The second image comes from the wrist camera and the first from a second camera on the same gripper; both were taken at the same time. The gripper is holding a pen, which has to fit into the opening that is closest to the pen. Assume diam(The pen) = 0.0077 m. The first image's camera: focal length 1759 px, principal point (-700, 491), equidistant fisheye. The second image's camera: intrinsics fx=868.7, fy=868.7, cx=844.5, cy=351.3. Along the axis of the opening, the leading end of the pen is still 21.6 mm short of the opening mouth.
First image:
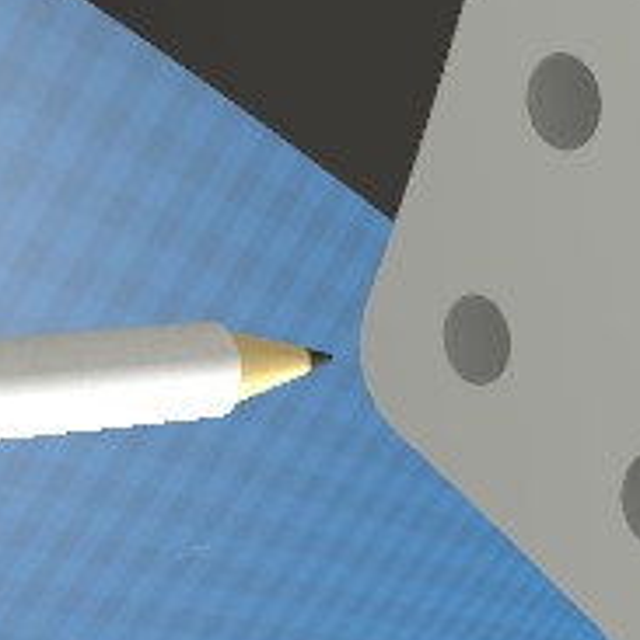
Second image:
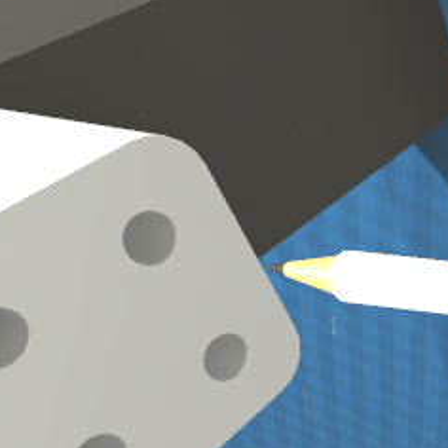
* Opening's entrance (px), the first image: (476, 339)
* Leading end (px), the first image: (329, 358)
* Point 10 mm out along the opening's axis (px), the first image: (409, 352)
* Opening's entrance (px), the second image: (151, 238)
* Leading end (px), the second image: (269, 267)
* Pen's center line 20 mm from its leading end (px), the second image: (391, 281)
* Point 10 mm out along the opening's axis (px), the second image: (203, 248)
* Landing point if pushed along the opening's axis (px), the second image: (154, 244)
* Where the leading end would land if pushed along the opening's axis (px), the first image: (481, 330)
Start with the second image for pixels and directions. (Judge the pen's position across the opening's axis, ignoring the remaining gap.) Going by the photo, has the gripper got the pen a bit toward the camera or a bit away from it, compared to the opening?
A bit away from the camera, 0.7 mm.
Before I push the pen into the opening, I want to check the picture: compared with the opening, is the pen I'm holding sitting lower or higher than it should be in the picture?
lower
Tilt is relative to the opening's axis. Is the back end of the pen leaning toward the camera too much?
No
